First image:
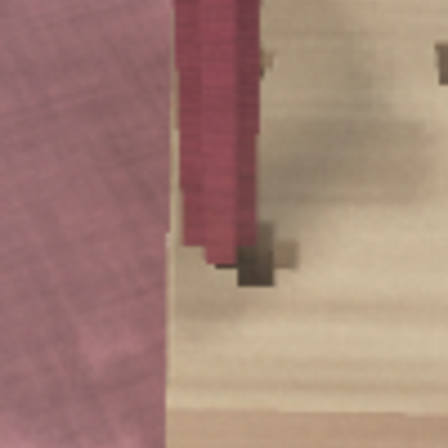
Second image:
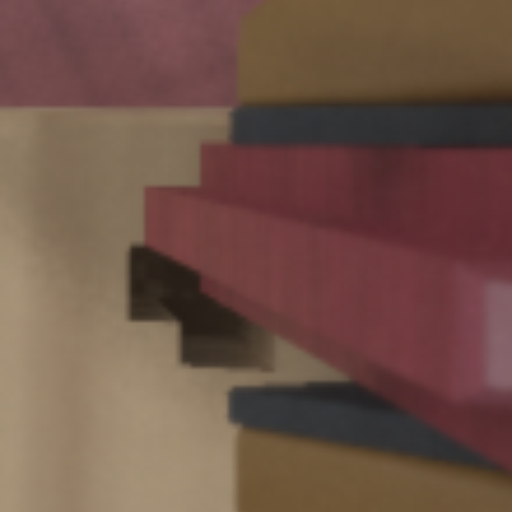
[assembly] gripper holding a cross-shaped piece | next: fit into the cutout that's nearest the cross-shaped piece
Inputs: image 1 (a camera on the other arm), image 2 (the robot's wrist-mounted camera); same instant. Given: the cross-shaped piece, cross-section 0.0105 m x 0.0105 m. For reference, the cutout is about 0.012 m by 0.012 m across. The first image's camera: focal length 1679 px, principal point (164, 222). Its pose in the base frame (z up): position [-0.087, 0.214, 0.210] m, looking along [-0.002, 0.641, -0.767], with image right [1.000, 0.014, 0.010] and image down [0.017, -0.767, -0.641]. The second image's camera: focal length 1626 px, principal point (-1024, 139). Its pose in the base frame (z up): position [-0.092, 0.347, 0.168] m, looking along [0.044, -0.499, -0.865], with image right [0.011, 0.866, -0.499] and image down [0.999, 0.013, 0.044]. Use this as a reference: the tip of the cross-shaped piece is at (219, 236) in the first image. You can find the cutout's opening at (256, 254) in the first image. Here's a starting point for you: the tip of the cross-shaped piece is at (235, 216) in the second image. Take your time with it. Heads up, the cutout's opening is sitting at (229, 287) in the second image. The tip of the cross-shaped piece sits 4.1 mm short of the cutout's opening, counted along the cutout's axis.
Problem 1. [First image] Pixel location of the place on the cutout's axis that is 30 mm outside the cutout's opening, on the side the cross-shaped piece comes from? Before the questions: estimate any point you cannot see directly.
(268, 110)
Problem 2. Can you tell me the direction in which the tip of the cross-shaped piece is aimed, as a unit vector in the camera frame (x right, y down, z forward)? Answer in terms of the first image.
[0.03, 0.64, 0.77]
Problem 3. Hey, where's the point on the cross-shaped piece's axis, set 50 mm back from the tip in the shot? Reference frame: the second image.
(418, 265)
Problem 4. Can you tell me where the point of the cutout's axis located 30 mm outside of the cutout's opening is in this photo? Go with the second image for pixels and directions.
(317, 351)
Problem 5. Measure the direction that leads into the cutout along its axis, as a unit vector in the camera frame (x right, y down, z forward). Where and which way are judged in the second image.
[0.50, -0.04, 0.87]
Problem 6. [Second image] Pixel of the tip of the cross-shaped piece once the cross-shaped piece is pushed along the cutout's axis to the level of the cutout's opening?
(225, 211)
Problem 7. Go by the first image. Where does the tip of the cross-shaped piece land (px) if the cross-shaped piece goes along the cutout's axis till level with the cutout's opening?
(218, 255)
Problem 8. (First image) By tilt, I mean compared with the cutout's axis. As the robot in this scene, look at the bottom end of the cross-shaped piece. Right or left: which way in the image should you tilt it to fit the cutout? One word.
left
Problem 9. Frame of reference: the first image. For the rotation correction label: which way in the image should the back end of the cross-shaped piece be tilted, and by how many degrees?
Right, 2°
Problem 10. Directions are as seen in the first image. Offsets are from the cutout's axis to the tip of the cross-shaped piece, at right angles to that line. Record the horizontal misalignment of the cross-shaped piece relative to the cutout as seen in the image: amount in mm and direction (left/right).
5.5 mm left
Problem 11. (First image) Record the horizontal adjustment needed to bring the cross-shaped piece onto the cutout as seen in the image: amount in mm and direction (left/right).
5.5 mm right
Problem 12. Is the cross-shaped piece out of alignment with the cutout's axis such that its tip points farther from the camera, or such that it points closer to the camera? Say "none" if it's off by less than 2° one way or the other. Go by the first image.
none
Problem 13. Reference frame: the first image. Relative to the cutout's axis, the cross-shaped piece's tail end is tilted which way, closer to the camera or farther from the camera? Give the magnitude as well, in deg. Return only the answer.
closer, 1°
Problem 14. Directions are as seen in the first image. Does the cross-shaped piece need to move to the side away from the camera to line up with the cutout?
Yes
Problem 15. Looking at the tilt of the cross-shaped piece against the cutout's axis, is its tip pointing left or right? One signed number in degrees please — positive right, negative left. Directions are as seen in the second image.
0
